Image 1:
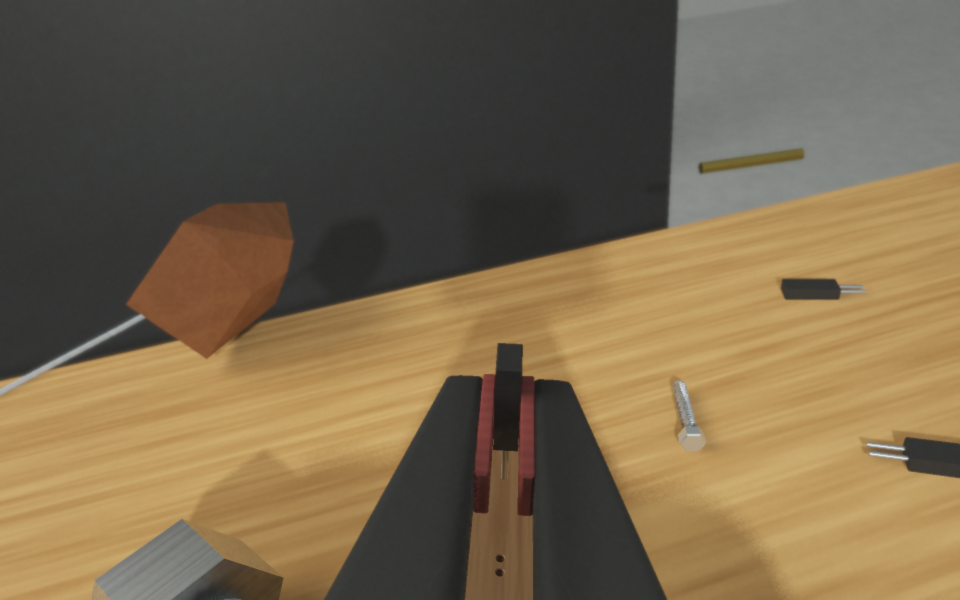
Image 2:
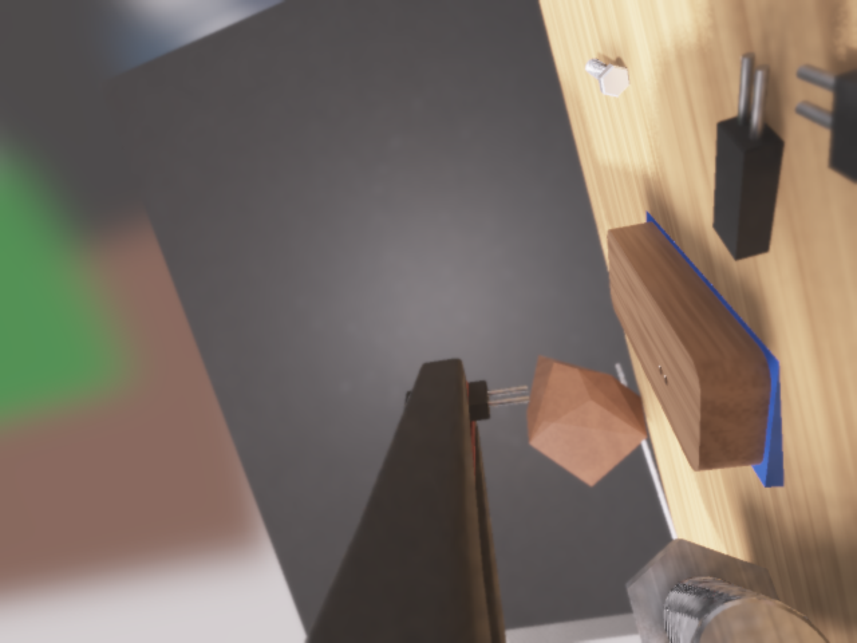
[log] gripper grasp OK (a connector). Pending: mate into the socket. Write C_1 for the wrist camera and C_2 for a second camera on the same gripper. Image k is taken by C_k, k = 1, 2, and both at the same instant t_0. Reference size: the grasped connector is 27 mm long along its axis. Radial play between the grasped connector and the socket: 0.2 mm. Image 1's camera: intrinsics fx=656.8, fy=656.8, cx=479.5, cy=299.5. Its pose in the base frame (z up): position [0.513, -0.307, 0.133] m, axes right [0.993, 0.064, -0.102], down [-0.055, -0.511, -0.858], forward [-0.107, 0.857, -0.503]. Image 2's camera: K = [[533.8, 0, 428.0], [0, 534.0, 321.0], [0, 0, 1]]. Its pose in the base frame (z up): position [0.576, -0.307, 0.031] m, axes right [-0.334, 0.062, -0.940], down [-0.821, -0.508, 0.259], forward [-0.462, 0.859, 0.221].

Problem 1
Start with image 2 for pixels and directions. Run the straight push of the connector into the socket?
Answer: Yes. It's lined up and straight, so push it straight in.
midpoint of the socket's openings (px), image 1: (500, 565)
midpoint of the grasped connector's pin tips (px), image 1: (504, 470)
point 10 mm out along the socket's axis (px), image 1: (501, 533)
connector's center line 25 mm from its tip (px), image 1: (509, 365)
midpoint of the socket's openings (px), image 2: (663, 375)
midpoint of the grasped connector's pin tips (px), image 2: (528, 393)
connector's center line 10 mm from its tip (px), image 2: (482, 399)
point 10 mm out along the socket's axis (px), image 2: (613, 382)
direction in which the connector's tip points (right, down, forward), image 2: [0.97, -0.16, -0.17]
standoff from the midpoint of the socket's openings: 27.8 mm
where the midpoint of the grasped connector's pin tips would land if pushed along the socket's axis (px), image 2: (663, 374)
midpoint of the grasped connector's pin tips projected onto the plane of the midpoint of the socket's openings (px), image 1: (500, 564)
